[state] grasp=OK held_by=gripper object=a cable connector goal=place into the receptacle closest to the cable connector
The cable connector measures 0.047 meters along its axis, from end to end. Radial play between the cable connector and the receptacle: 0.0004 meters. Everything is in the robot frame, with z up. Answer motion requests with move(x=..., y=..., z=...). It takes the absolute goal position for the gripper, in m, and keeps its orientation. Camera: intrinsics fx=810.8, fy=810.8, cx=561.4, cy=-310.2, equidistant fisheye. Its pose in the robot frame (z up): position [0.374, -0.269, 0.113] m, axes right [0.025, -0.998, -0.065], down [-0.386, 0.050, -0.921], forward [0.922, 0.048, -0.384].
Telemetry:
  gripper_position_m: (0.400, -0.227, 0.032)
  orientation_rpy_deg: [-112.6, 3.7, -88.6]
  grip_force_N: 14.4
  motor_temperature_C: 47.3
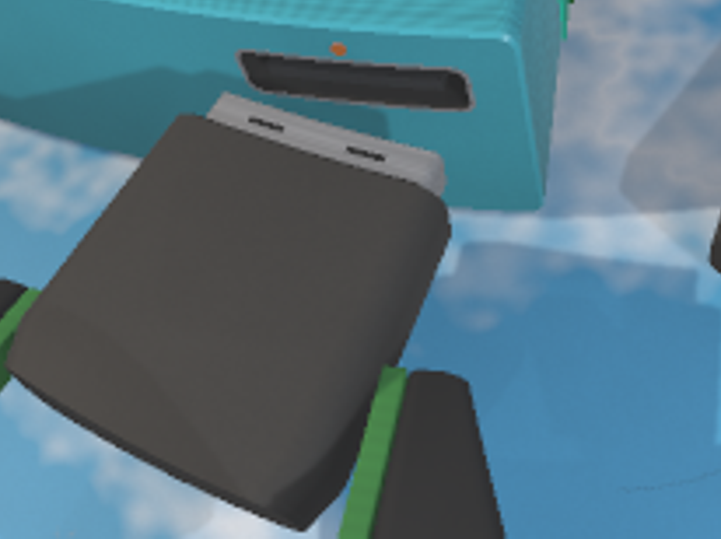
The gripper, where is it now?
(0.400, -0.227, 0.032)
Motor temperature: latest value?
47.3 C
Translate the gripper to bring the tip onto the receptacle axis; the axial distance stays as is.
move(x=0.400, y=-0.228, z=0.033)
